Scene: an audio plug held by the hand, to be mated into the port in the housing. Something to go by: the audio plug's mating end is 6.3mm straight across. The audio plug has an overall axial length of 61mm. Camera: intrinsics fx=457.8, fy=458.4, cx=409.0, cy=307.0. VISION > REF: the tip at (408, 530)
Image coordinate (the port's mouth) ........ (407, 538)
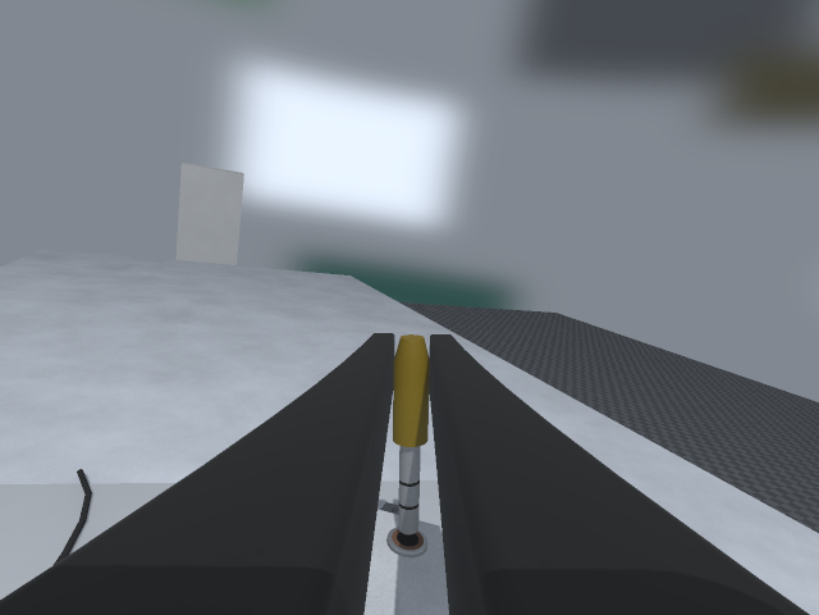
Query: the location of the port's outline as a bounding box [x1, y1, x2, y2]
[396, 530, 419, 546]

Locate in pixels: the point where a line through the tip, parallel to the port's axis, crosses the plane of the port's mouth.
(407, 536)

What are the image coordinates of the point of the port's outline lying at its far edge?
(409, 531)

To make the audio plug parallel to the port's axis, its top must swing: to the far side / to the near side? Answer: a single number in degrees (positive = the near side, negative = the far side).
1

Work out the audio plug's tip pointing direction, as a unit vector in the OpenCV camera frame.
[-0.02, 0.99, 0.15]

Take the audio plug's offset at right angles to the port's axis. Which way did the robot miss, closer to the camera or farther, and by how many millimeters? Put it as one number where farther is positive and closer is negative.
+1.1 mm

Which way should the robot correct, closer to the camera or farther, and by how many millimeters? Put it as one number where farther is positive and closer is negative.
-1.1 mm

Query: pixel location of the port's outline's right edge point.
(419, 540)

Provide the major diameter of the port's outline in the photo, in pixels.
23 px

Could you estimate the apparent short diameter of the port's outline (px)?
15 px

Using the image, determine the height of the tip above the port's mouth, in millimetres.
1.9 mm

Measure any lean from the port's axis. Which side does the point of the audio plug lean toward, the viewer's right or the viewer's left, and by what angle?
The viewer's right, 8°

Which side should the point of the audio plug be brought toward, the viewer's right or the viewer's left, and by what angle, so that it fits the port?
The viewer's left, 8°
